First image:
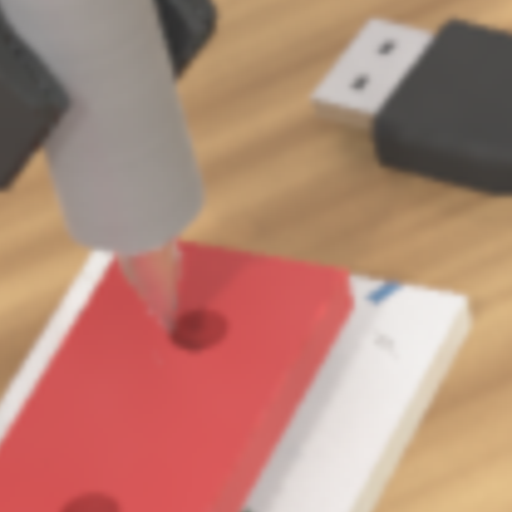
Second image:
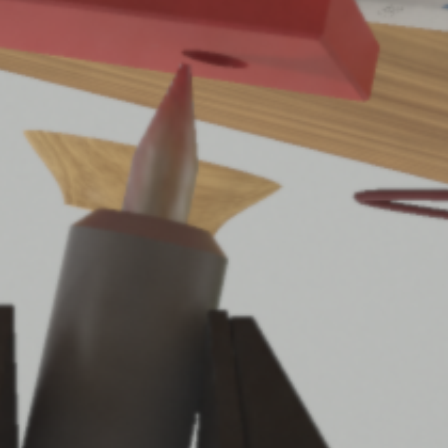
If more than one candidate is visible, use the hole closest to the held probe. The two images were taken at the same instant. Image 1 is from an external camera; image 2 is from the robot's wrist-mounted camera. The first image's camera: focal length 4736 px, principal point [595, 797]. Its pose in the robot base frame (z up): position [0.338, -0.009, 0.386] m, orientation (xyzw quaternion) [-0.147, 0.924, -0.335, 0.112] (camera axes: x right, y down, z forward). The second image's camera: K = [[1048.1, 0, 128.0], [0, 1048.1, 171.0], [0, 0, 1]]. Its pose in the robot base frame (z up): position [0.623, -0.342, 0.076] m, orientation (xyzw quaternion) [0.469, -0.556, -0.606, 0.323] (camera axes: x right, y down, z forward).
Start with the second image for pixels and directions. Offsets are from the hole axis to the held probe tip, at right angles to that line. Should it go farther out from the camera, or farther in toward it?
Farther out from the camera, 1 mm.
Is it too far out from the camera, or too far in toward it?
Too far in toward the camera, 1 mm.
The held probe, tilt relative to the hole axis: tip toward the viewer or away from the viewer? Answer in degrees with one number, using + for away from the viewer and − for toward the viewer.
+3
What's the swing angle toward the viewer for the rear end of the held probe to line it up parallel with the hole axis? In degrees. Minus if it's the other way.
-3
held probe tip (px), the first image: [170, 329]
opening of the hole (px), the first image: [198, 329]
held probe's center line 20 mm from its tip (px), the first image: [126, 177]
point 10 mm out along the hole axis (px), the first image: [181, 257]
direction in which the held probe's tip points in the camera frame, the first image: [0.15, 0.68, 0.72]
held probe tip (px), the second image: [186, 64]
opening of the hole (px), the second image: [214, 59]
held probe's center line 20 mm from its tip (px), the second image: [140, 283]
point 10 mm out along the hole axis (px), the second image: [192, 166]
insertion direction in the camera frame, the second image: [0.21, -0.98, 0.06]
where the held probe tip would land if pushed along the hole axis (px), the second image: [188, 50]
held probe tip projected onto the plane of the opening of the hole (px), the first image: [172, 338]
